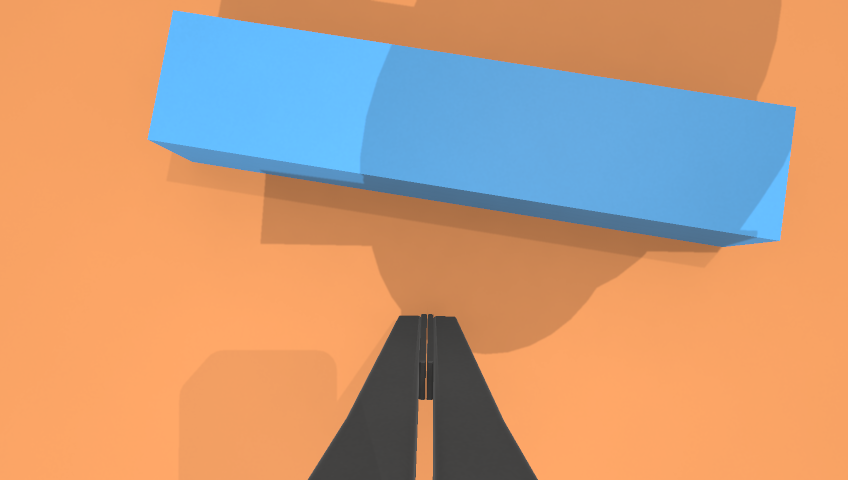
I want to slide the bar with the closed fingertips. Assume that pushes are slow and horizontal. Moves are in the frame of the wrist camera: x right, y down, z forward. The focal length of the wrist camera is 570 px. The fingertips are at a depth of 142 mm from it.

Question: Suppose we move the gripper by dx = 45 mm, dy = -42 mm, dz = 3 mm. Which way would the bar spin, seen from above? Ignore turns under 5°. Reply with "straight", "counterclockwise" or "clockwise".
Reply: counterclockwise

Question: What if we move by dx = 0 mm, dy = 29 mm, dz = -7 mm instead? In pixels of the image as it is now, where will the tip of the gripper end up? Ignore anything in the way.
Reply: (427, 460)
